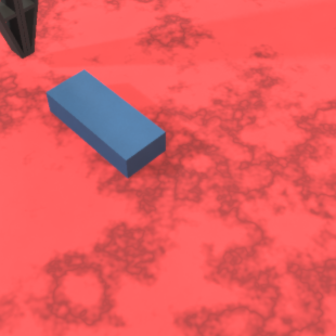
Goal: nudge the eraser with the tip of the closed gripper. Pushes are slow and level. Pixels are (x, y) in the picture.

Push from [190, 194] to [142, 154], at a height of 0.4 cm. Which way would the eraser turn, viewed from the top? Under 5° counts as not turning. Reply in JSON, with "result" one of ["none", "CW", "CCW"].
{"result": "none"}
